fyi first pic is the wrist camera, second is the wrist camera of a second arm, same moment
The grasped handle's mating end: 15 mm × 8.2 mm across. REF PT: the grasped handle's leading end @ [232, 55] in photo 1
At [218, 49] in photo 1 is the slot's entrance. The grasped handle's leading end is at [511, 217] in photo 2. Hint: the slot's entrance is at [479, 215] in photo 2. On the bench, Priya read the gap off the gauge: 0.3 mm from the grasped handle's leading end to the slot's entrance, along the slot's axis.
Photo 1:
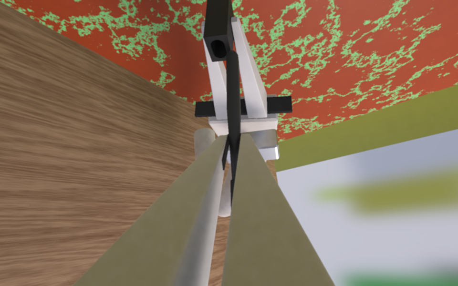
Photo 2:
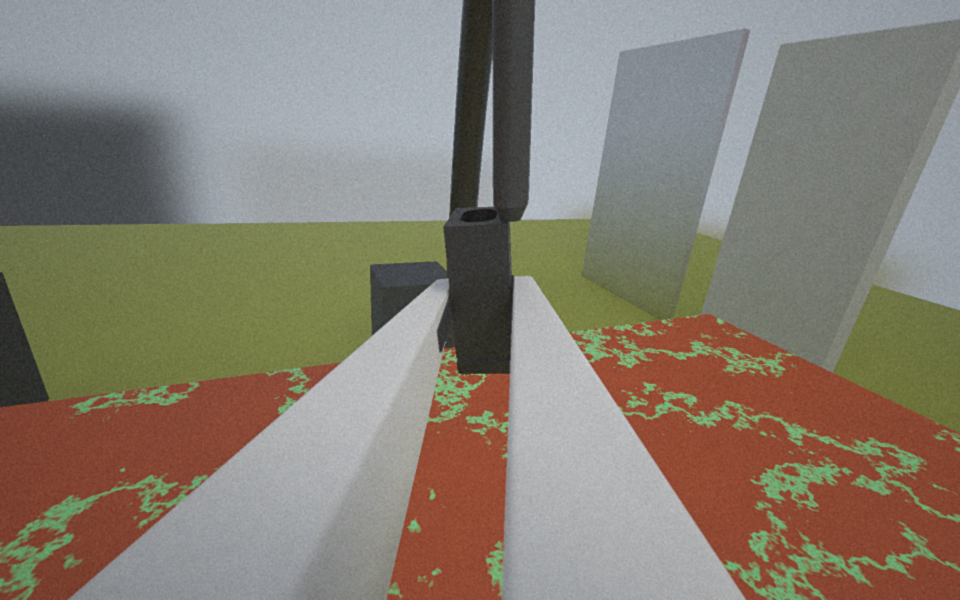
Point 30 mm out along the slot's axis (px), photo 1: [216, 87]
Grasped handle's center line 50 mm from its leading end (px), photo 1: [234, 120]
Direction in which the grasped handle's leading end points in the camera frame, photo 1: [-0.02, -0.95, 0.32]
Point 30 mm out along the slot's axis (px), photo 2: [470, 85]
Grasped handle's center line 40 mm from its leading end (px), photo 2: [514, 23]
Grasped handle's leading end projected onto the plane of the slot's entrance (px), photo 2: [511, 218]
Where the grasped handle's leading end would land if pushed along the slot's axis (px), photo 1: [232, 54]

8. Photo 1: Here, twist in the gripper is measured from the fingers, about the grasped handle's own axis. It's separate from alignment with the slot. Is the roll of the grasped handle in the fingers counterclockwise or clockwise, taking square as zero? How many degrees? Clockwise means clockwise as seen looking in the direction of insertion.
0°

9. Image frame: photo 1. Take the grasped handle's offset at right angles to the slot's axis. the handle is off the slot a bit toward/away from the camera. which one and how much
away, 4 mm

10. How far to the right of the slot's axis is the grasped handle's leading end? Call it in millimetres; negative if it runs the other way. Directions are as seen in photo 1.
10

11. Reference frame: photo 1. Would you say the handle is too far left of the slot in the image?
No

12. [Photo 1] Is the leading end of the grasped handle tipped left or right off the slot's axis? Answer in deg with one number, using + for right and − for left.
-3

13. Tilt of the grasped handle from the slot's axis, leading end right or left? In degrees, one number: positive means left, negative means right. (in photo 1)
3

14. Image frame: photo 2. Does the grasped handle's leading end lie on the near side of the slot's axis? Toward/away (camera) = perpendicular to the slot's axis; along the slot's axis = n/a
Yes
